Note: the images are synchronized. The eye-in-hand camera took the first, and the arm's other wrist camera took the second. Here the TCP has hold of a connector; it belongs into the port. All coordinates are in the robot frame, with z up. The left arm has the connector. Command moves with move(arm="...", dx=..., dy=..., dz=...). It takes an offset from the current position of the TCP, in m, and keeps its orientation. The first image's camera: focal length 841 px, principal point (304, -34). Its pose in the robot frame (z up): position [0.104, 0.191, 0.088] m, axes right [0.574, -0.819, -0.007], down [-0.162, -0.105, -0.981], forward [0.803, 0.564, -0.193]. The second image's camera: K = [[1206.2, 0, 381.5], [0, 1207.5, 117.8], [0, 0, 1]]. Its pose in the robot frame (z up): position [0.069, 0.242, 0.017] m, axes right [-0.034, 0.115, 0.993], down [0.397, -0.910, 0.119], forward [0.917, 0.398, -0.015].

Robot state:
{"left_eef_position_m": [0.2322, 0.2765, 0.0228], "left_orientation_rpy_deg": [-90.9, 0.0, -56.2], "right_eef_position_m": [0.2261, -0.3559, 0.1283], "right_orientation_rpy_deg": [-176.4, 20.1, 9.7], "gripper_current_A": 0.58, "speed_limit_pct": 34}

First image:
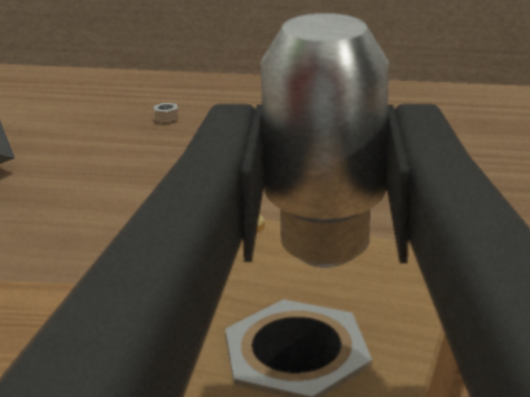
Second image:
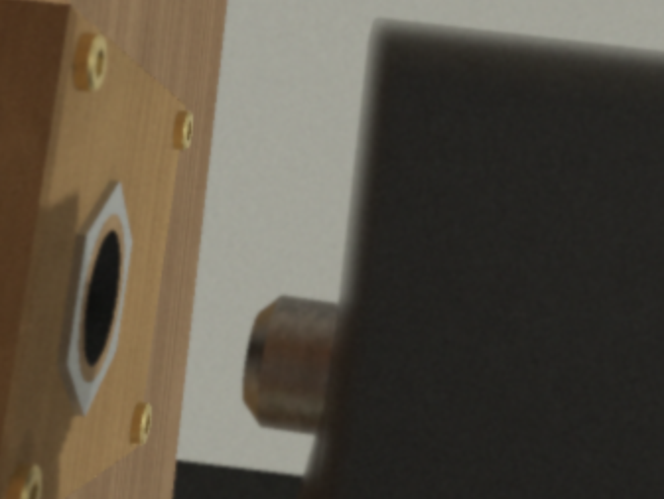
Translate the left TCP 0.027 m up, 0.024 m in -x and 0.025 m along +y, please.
move(arm="left", dx=-0.0240, dy=0.0250, dz=0.0270)
